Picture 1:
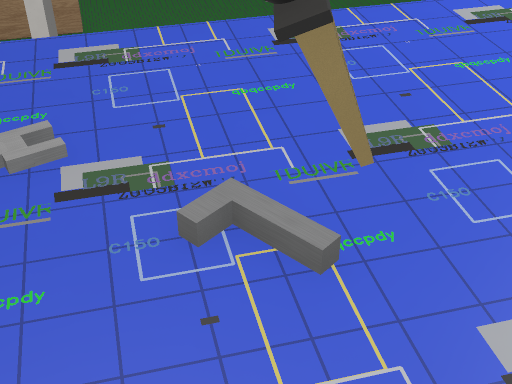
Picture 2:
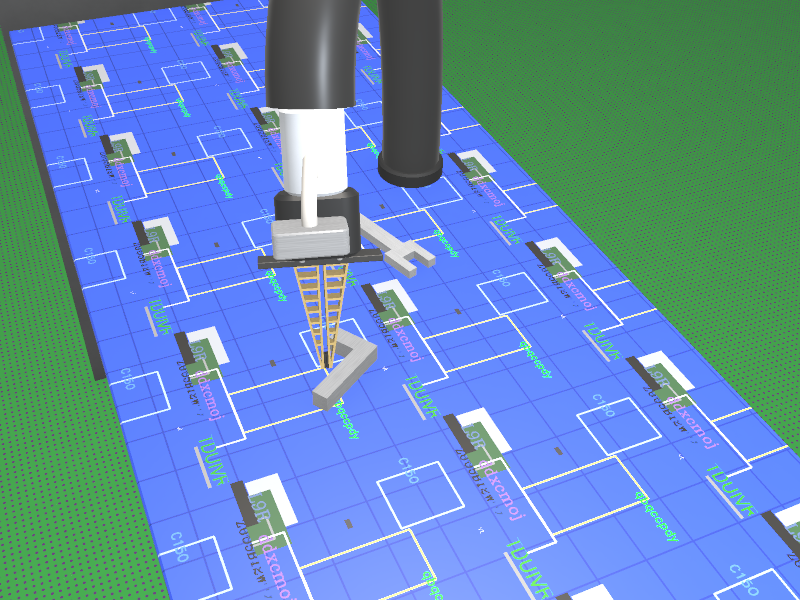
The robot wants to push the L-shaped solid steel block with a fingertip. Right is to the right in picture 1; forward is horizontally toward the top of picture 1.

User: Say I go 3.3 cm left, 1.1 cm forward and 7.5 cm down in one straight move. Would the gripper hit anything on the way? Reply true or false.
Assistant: true
